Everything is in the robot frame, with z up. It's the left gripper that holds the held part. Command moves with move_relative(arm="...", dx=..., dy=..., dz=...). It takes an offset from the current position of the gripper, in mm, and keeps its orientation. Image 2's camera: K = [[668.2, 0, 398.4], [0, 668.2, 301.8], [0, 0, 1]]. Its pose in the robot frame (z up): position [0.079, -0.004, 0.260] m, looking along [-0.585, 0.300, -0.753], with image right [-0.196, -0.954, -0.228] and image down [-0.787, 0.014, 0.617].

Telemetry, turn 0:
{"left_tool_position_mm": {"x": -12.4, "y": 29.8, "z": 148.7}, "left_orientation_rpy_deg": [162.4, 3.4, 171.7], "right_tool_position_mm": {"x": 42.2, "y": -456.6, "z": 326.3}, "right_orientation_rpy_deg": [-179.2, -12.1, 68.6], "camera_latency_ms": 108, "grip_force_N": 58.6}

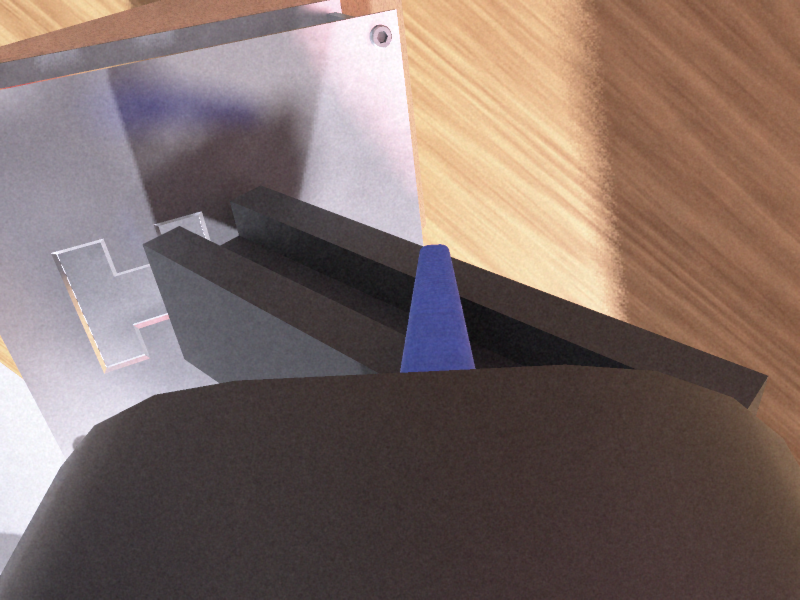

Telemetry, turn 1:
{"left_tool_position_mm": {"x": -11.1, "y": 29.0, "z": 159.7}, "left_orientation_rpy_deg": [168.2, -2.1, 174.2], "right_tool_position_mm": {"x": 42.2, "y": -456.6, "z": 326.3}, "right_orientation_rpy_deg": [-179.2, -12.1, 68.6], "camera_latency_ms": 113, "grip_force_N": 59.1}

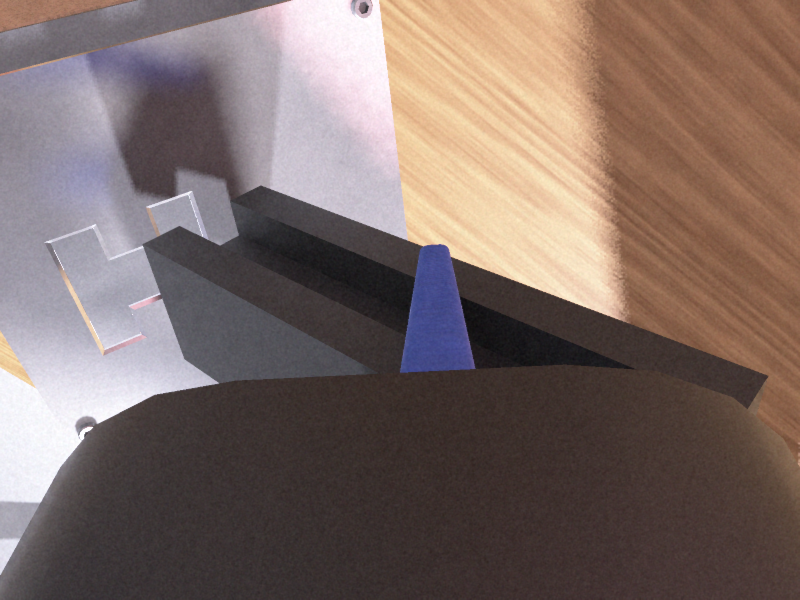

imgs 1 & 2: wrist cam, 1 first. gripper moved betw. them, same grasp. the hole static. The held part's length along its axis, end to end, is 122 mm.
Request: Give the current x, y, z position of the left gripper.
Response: {"x": -11.1, "y": 29.0, "z": 159.7}
